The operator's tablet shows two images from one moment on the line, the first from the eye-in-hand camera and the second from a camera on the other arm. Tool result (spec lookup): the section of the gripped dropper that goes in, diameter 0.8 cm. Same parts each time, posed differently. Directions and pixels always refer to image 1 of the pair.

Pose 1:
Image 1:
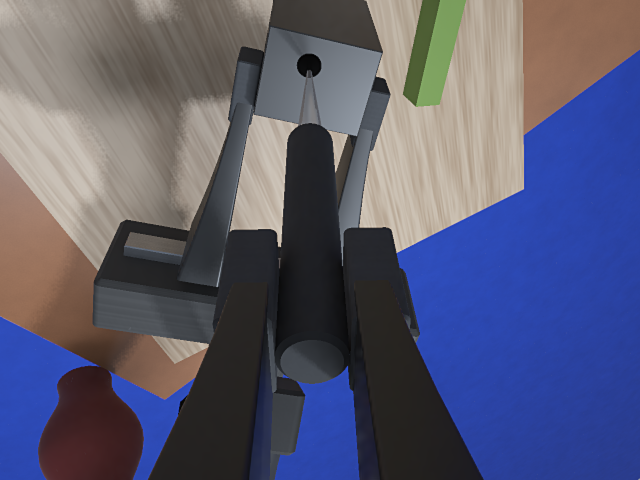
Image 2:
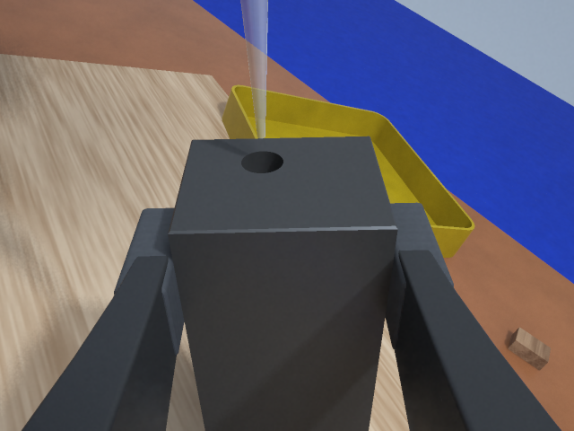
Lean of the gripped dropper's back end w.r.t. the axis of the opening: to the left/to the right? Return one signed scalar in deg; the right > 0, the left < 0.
0

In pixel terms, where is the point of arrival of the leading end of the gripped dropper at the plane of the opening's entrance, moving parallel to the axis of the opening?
(309, 66)

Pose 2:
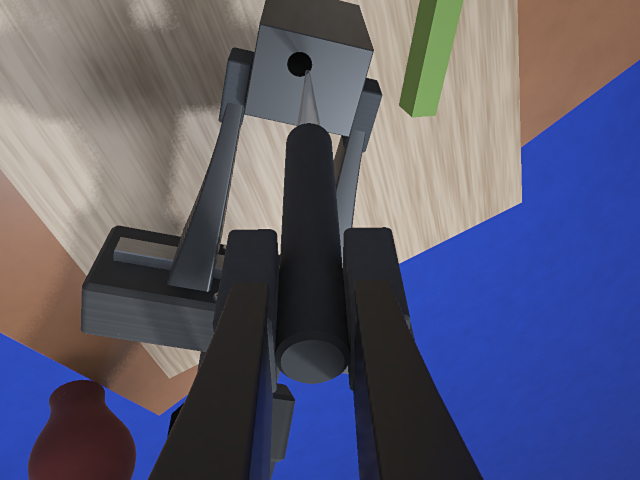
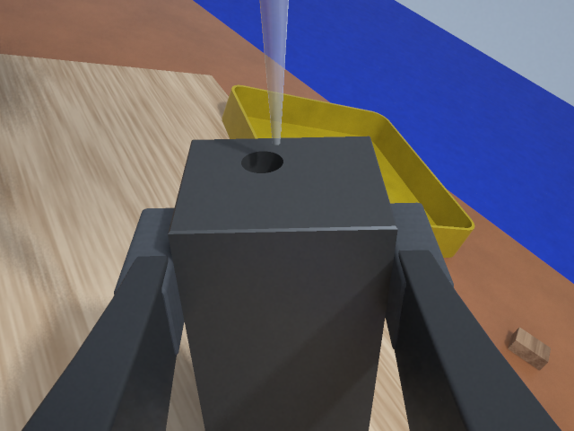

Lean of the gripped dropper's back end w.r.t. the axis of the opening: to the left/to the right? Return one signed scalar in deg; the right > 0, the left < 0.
0

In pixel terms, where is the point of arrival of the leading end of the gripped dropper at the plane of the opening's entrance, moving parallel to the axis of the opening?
(307, 67)

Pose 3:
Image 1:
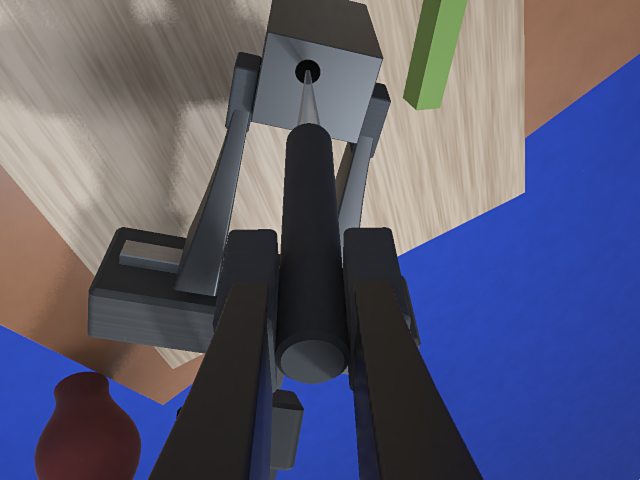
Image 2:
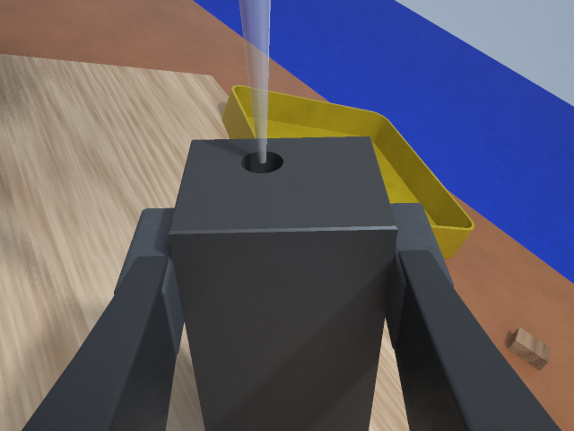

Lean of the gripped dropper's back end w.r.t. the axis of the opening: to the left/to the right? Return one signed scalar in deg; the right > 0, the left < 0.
0

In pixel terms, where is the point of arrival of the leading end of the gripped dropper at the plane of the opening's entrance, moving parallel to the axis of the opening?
(307, 72)

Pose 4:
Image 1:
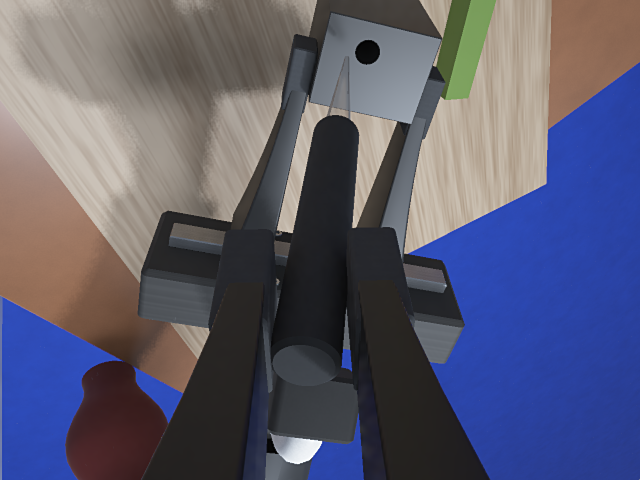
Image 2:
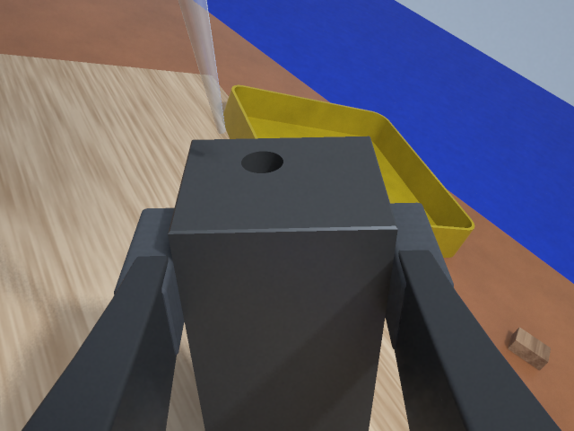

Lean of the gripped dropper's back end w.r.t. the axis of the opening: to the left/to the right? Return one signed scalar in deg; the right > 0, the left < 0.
-7

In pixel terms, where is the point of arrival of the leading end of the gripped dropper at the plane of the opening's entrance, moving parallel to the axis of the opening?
(345, 50)
